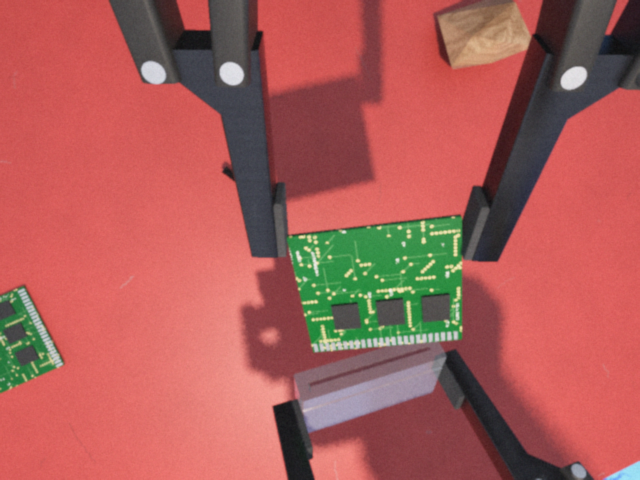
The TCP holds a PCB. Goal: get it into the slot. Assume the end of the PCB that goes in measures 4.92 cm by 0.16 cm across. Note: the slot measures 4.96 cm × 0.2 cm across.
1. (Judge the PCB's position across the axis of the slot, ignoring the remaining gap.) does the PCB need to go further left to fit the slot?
yes
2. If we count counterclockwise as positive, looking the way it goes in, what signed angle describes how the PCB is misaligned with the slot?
-19.5°
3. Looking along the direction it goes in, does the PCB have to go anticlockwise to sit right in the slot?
Yes
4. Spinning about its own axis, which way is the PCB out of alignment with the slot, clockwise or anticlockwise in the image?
It's out clockwise.
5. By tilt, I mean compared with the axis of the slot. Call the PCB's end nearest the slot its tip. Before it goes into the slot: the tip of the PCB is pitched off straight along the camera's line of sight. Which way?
Toward the lens
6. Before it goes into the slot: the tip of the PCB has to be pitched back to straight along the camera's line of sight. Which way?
Away from the lens
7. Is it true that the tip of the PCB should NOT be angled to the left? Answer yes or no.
no
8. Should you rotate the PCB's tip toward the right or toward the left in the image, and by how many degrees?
Toward the left, 12.6°
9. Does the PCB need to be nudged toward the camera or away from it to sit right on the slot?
Away from it
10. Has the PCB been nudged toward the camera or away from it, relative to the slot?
Toward it
